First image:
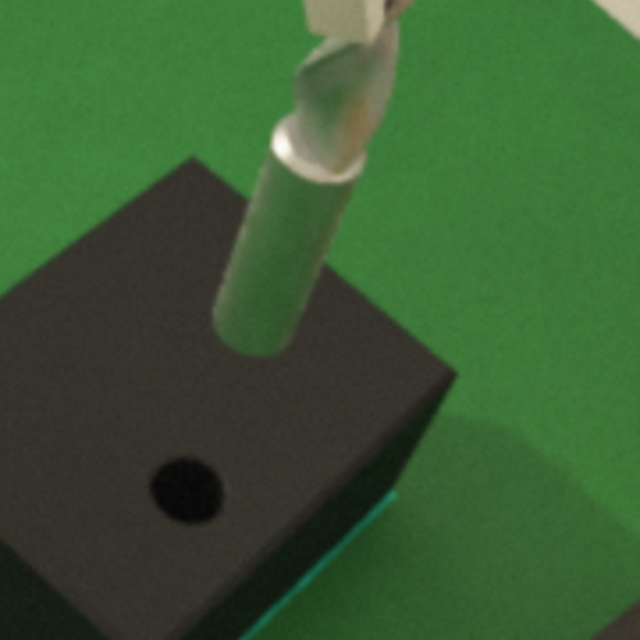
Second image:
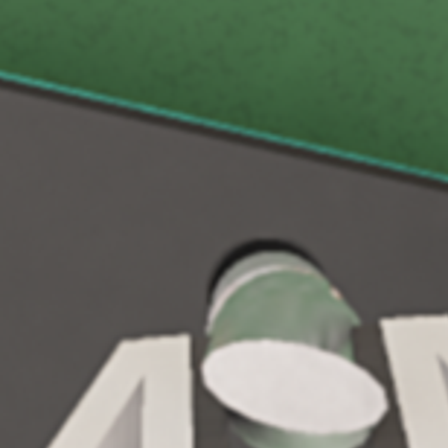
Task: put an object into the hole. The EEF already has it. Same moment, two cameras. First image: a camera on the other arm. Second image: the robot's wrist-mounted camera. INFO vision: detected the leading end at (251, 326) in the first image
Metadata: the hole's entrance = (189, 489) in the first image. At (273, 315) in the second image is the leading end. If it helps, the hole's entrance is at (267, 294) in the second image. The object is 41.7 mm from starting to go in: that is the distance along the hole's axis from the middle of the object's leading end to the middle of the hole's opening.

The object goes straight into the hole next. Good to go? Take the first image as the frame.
Yes. It's lined up and straight, so guide it straight in.
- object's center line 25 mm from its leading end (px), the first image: (298, 203)
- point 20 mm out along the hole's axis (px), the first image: (216, 417)
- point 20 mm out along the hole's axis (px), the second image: (270, 303)
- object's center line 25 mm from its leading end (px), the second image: (278, 331)
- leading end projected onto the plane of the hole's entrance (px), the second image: (267, 293)
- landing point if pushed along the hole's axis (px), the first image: (189, 489)
